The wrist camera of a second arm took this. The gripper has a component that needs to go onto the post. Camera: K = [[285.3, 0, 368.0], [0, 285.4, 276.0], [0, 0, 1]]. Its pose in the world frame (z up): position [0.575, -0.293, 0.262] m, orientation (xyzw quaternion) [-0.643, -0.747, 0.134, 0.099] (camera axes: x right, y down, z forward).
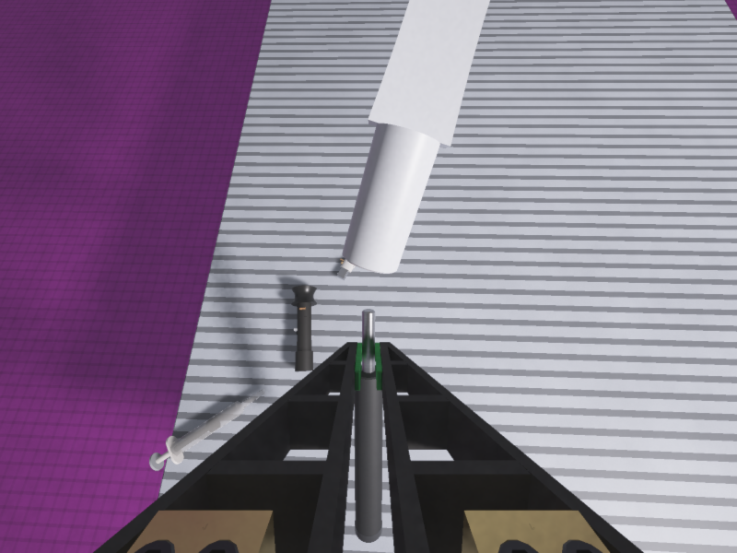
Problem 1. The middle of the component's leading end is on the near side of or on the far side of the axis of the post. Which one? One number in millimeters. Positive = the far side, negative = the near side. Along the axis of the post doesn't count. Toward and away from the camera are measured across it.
-71.0
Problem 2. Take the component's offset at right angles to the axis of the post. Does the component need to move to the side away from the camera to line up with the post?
Yes
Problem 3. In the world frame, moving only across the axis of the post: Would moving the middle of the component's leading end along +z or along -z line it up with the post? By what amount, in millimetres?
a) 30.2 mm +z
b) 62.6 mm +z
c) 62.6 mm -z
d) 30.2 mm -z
c
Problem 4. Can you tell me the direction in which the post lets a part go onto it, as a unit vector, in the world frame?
[0.87, 0.12, -0.47]
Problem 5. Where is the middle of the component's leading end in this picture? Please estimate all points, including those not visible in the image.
(369, 262)
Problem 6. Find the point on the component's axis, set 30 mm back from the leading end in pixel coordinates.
(426, 75)
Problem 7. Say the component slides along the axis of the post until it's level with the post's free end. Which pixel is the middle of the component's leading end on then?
(369, 408)
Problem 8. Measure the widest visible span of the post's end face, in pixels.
11 px
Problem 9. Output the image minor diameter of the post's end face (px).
3 px
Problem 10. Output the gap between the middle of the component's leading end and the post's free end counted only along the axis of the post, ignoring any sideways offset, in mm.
29.1 mm
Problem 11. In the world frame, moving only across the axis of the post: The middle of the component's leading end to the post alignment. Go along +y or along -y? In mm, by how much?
-y, 6.9 mm
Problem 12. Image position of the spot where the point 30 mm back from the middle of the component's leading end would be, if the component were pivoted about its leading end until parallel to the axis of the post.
(369, 81)
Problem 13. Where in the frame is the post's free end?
(368, 310)
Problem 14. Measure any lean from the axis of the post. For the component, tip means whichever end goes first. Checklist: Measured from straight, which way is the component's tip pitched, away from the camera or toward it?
The tip is pitched 10.8° away from the camera.
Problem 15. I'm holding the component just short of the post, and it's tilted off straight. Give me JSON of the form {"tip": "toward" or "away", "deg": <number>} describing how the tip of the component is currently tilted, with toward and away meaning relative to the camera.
{"tip": "away", "deg": 10.8}
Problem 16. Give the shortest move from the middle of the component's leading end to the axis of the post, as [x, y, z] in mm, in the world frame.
[-32.9, -6.9, -62.6]
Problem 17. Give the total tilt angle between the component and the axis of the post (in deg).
19.4 degrees
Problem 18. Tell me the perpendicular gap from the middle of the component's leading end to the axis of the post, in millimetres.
71.0 mm
